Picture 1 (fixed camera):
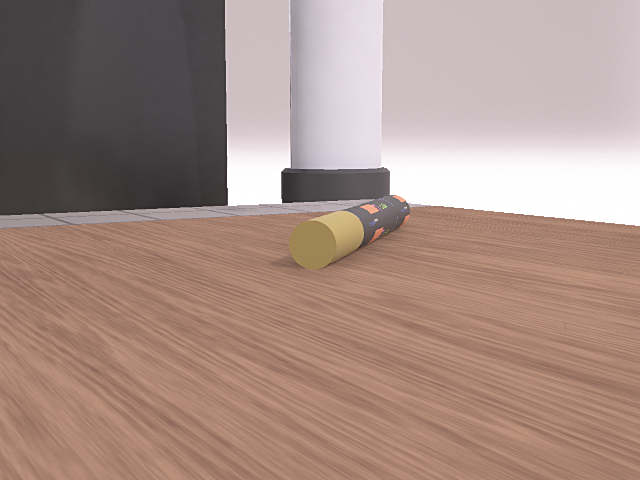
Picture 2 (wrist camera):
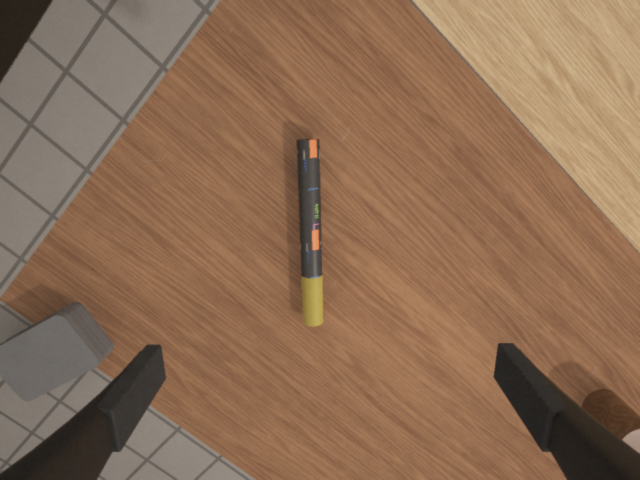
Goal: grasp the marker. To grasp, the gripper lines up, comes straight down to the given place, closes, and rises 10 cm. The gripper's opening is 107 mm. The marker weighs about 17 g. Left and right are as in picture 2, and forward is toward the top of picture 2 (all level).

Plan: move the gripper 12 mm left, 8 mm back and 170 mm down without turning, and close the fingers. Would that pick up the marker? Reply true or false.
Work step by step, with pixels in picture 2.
Open fingertips: (238, 238) and (382, 236)
Their height above the table: 8 mm
Way in: clear.
The fingers overlap it by 8 mm from their tips.
Width at the pads: 15 mm
Once gripped, the pads press on it about 5° from head-on.
Weight: about 17 g
Center of mass: (310, 237), 0 mm horizontally from the middle of where it's gripped
The pads can hold that.
Answer: true

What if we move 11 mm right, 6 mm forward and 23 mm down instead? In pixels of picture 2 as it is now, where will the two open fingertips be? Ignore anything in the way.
(214, 312) and (499, 311)

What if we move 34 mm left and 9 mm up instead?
(40, 378) and (392, 377)

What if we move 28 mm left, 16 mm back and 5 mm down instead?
(97, 391) and (402, 390)

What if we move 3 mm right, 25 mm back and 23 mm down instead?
(201, 382) and (471, 381)
